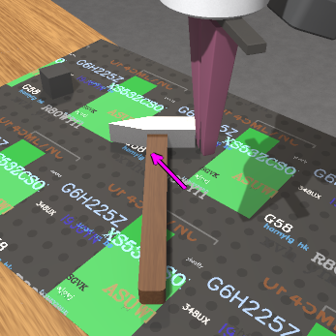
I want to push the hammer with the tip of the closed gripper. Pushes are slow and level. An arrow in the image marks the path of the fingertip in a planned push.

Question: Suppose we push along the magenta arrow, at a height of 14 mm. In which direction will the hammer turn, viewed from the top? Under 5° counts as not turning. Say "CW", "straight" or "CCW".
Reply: CW
